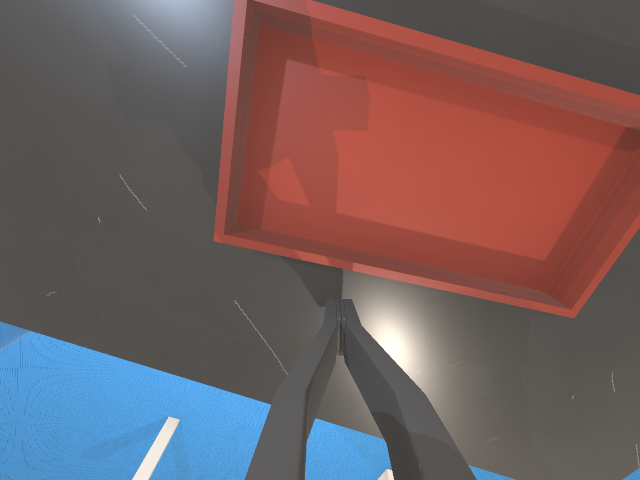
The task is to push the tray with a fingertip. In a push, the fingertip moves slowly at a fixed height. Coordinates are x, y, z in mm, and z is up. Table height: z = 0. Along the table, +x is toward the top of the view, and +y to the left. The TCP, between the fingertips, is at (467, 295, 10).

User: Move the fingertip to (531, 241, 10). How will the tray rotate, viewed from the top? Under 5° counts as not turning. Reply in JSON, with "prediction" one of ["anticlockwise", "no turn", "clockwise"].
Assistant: {"prediction": "anticlockwise"}

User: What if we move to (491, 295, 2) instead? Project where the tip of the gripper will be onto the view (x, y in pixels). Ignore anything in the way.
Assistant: (338, 269)

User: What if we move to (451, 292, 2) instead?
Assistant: (342, 331)

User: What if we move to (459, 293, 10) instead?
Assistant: (342, 329)
